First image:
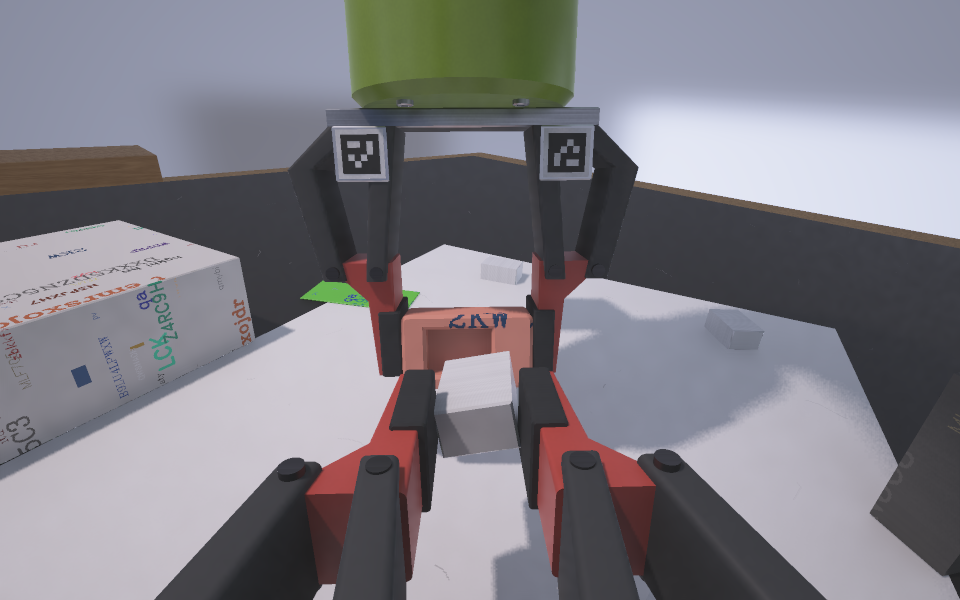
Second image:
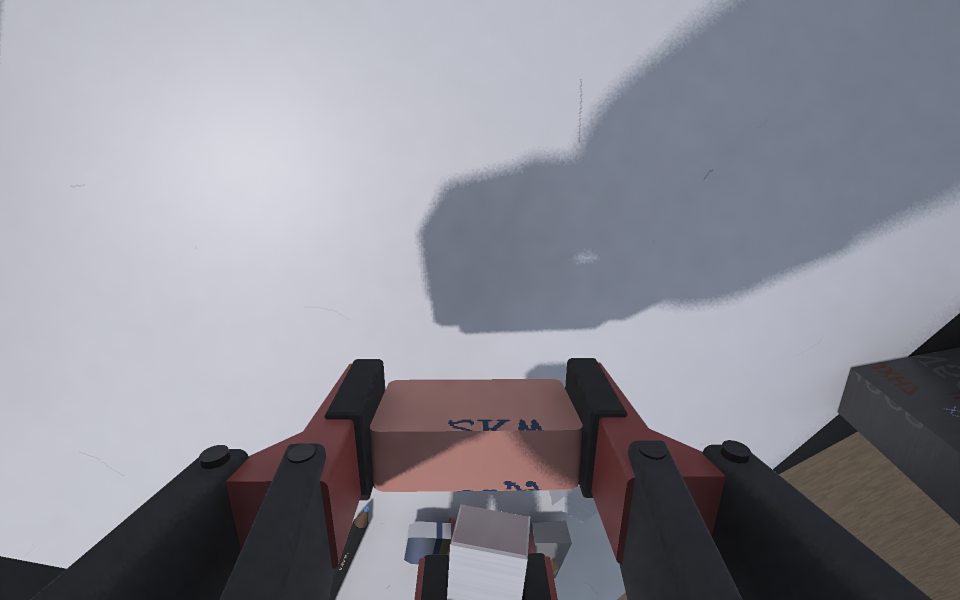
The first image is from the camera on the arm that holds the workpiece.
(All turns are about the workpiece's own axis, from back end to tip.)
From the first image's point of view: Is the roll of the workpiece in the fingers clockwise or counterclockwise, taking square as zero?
Counterclockwise
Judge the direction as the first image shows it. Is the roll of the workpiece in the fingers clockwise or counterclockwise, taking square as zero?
Counterclockwise
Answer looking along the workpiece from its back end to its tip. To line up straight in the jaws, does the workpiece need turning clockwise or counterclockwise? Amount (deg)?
Clockwise, 10°
